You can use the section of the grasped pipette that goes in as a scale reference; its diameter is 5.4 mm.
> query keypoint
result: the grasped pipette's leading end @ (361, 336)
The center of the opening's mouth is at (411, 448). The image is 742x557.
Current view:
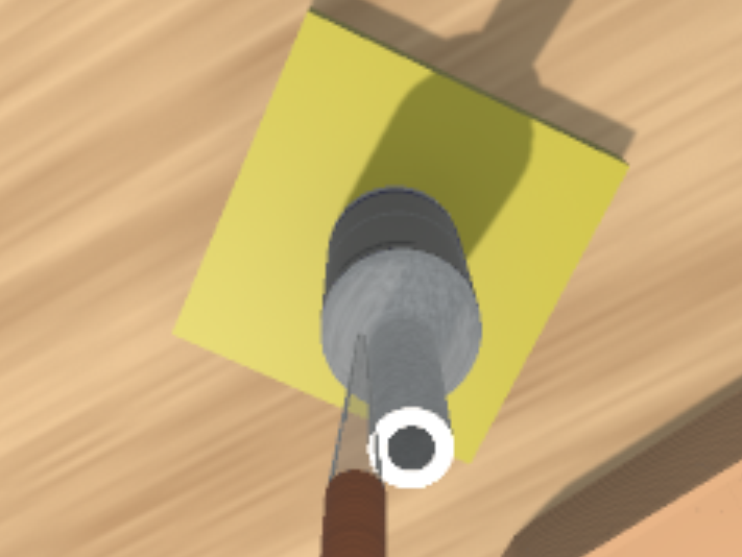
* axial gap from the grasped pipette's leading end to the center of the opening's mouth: 8 mm
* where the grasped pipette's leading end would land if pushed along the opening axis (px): (361, 317)
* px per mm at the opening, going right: 7.9
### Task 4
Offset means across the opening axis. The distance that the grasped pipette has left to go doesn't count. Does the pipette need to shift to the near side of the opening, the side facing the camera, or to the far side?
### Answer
far
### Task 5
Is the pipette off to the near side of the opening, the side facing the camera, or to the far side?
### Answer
near
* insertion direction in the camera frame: [0.03, -0.41, 0.91]
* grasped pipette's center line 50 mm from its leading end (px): (353, 545)
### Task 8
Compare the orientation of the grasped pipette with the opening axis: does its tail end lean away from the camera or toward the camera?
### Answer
away
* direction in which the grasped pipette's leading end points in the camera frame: [0.04, -0.48, 0.88]
